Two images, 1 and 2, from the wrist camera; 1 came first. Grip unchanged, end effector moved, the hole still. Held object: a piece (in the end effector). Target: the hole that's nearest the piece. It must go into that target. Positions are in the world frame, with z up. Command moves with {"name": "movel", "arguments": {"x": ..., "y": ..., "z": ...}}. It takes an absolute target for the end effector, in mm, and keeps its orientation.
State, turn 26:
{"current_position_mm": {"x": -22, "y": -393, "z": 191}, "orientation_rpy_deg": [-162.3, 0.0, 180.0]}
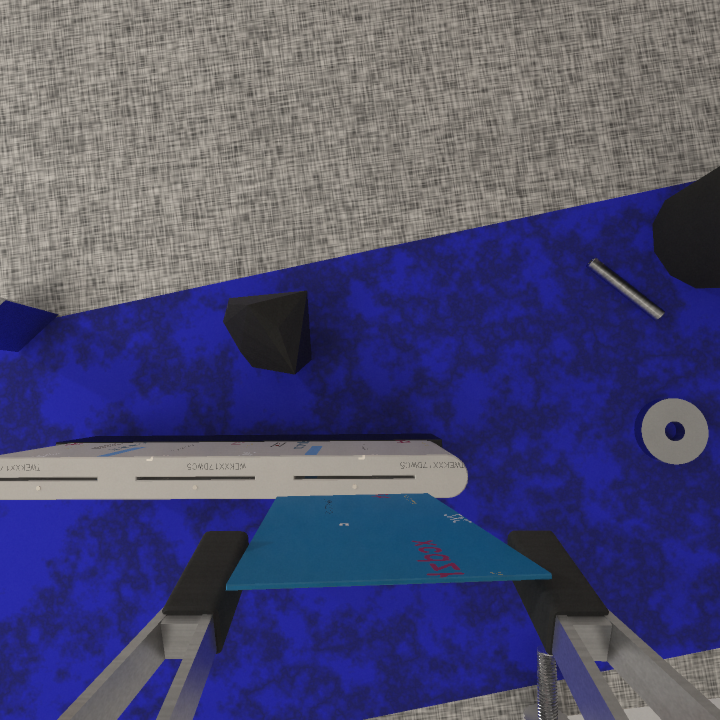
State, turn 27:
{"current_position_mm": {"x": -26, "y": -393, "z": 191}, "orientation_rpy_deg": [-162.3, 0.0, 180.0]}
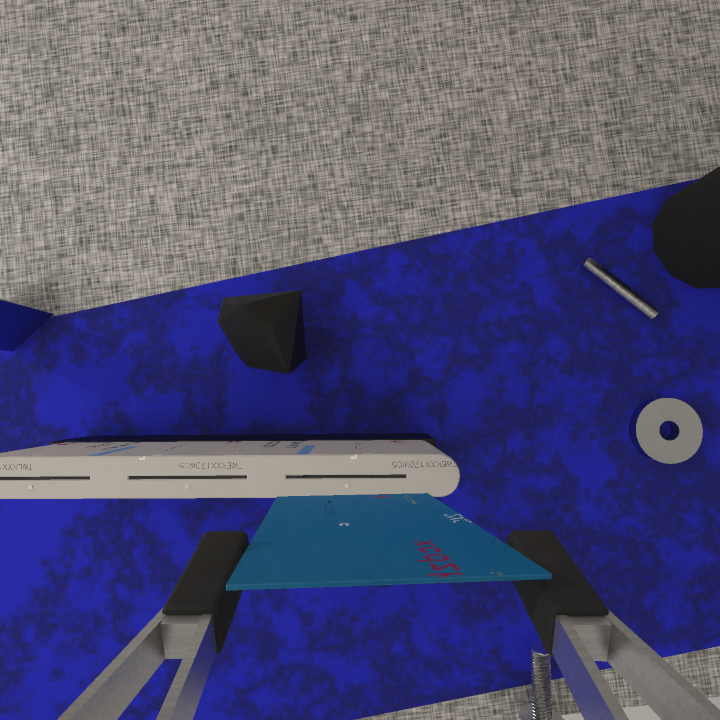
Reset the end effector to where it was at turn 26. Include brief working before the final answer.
Now at {"x": -26, "y": -393, "z": 191}
Move by {"x": 4, "y": 0, "z": 0}
x: -26 + 4 = -22
y: -393 + 0 = -393
z: 191 + 0 = 191
So: {"name": "movel", "arguments": {"x": -22, "y": -393, "z": 191}}
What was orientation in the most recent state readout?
[-162.3, 0.0, 180.0]
